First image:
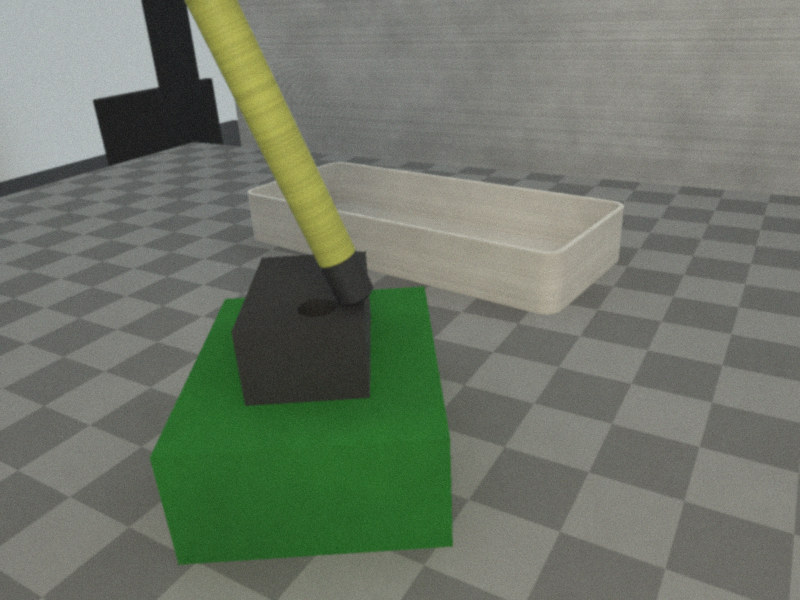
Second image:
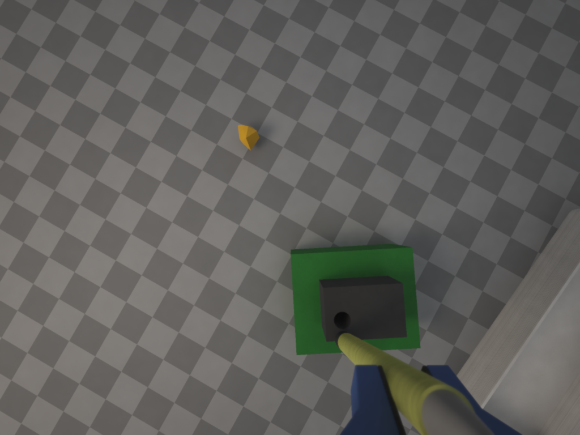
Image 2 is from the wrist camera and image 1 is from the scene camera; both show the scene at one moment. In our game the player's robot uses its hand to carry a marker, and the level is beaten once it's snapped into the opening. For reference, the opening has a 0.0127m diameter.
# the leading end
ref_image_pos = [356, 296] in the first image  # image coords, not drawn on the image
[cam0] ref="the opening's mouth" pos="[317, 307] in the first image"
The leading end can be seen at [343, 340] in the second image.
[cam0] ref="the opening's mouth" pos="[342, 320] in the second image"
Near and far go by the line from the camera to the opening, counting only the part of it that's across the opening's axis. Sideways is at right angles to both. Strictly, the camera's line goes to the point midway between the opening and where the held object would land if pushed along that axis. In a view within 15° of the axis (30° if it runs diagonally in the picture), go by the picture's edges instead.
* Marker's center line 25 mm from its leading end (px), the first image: [322, 227]

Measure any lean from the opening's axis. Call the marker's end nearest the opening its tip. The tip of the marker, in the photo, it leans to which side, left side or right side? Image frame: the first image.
right

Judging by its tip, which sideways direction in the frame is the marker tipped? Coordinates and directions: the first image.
Right
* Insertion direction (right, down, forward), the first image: [0.05, 0.90, 0.43]
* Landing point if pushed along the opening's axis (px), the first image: [357, 306]

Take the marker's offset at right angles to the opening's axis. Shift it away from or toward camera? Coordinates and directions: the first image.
Away

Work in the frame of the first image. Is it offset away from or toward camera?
Toward
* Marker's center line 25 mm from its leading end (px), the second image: [350, 345]

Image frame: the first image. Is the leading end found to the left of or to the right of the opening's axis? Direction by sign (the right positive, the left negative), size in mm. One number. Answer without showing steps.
12.7

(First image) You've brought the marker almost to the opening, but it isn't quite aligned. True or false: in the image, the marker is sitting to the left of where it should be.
False
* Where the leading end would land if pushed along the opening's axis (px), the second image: [342, 337]
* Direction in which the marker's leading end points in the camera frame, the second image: [0.04, 0.36, 0.93]
